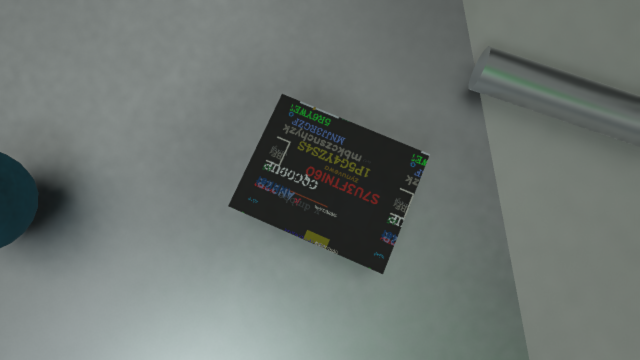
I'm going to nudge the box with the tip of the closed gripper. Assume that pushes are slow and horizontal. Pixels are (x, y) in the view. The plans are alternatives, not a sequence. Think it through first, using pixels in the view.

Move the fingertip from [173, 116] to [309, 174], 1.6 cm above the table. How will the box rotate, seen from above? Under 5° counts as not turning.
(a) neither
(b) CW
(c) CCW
Center of mass: [329, 184]
The line of the push goes through the center of mass.
That leaves almost no lever to turn it.
Answer: a

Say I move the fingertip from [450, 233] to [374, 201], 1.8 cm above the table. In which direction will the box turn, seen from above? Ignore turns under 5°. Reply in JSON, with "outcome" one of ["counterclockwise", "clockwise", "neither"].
Center of mass: [329, 184]
The line of the push goes through the center of mass.
That leaves almost no lever to turn it.
Answer: {"outcome": "neither"}

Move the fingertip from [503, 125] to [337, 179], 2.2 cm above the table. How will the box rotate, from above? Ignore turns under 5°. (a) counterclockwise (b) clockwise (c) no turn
Center of mass: [329, 184]
The line of the push goes through the center of mass.
The fingertip meets that side 41° from head-on, so it slides along it, and the force ends up left of the center of mass.
That turns it clockwise.
Answer: b

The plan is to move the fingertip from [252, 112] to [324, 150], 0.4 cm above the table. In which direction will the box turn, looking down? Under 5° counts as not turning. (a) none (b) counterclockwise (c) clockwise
Center of mass: [329, 184]
Looking along the push, its line passes 1.7 cm left of the center of mass.
Pushing on the left turns it clockwise.
Answer: c

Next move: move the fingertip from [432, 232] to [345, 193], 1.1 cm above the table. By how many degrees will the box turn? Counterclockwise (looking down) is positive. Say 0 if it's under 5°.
Center of mass: [329, 184]
The line of the push goes through the center of mass.
That leaves almost no lever to turn it.
Answer: 0
